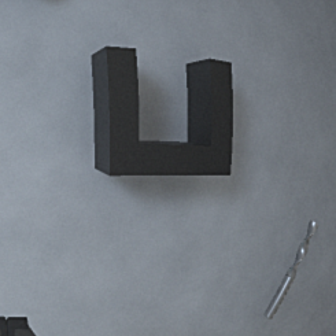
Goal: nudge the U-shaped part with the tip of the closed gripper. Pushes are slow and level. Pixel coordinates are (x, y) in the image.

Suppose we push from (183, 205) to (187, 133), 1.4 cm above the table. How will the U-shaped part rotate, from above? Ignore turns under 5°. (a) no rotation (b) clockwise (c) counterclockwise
c
